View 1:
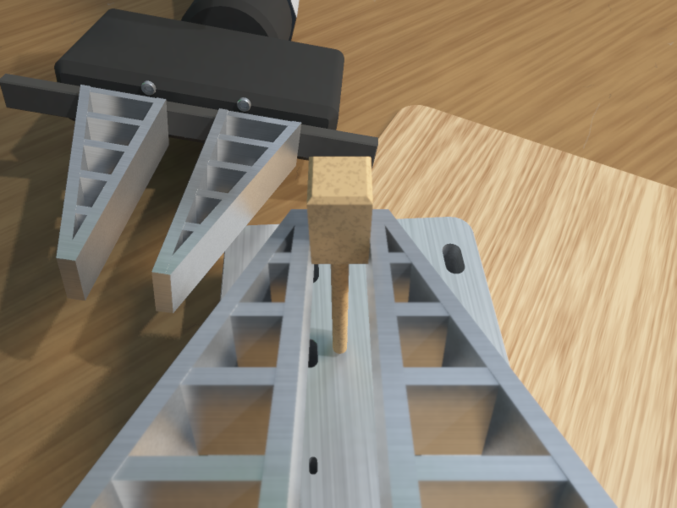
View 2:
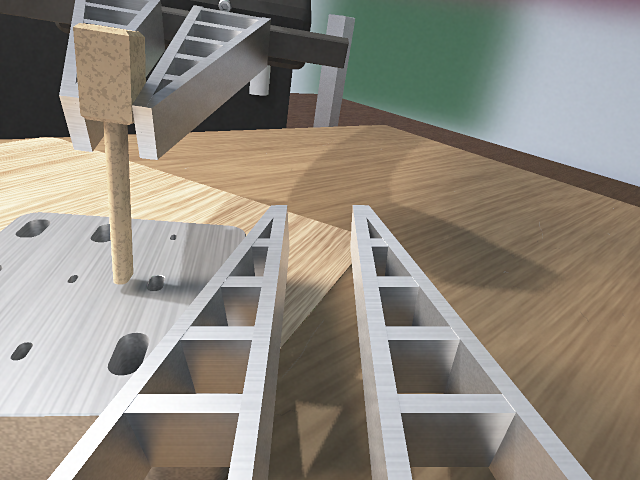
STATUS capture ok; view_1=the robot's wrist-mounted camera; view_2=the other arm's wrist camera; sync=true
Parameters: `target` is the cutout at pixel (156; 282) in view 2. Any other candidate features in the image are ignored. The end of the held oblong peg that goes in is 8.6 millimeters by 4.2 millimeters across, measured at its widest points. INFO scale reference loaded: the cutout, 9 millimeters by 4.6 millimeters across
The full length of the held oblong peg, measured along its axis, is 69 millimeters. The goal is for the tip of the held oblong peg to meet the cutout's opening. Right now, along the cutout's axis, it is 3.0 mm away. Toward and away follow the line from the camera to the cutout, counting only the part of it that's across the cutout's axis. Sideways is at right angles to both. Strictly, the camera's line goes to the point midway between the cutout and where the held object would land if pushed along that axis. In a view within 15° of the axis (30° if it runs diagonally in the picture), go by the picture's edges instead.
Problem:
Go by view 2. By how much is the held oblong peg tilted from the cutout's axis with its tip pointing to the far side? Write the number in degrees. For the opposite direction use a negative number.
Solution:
-2

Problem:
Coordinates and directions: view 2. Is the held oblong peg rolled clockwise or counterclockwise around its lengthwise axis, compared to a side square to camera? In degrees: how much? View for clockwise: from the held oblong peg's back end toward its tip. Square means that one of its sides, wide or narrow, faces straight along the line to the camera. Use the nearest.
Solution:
Clockwise, 20°
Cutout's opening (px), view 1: (309, 353)
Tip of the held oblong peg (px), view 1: (339, 340)
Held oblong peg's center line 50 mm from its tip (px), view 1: (339, 237)
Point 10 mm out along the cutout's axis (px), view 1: (308, 336)
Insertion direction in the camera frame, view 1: [-0.01, 0.60, 0.80]
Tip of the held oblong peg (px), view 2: (123, 277)
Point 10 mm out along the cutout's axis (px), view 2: (155, 255)
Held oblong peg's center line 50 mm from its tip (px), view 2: (115, 109)
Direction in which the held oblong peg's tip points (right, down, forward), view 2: [-0.15, 0.90, 0.41]
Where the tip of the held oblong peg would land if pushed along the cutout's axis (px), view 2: (124, 285)
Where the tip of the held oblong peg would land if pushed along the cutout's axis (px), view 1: (339, 344)
